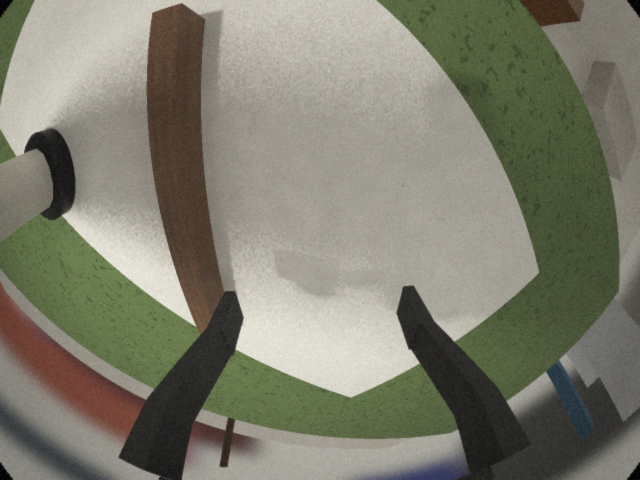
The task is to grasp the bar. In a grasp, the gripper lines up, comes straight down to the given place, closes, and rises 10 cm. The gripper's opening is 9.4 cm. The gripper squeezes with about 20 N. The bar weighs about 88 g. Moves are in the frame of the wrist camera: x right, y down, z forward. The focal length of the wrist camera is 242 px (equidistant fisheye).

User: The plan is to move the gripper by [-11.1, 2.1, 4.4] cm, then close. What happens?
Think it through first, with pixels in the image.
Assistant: Open fingertips: [147, 304] and [239, 311]
Their height above the table: 2.0 cm
Way in: clear.
The fingers overlap it by 1.1 cm from their tips.
Width at the pads: 2.2 cm
Once gripped, the pads press on it head-on.
Weight: about 88 g
Center of mass: [184, 204], 9.0 cm horizontally from the middle of where it's gripped
The pads can hold that.
Answer: It's held firmly, and lifts cleanly.
